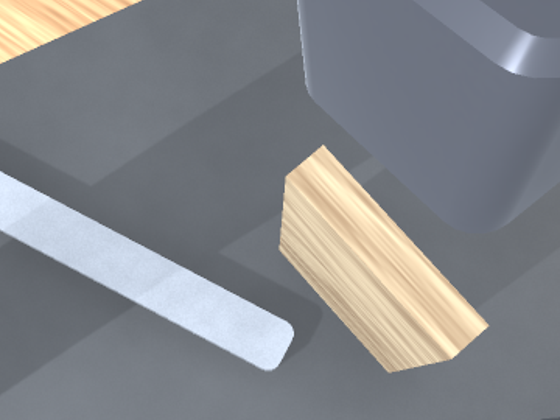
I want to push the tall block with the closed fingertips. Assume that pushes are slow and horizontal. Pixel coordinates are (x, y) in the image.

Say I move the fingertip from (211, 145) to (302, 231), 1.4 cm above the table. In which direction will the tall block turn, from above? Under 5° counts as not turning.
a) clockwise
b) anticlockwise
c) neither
c
